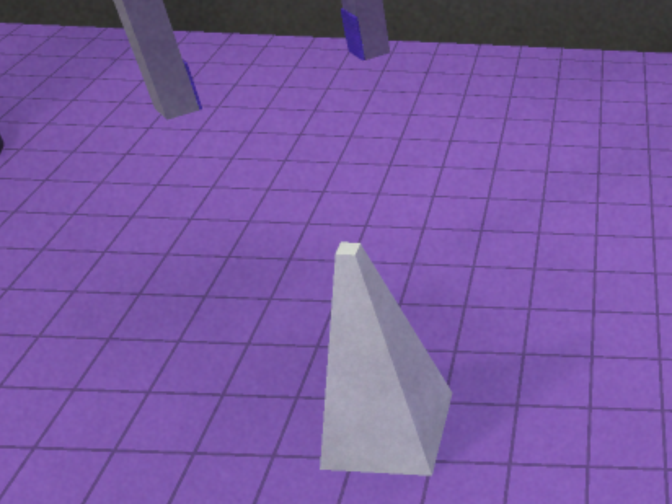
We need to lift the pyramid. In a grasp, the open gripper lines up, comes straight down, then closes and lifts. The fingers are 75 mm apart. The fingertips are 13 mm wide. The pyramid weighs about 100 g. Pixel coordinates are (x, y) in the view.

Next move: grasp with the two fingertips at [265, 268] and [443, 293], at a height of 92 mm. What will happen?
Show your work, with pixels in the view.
Way in: clear.
The fingers overlap it by 17 mm from their tips.
Width at the pads: 15 mm
Once gripped, the pads press on it about 10° from head-on.
Weight: about 100 g
Center of mass: [379, 384], 0 mm horizontally from the middle of where it's gripped
The pads can hold that.
Answer: It's held firmly, and lifts cleanly.
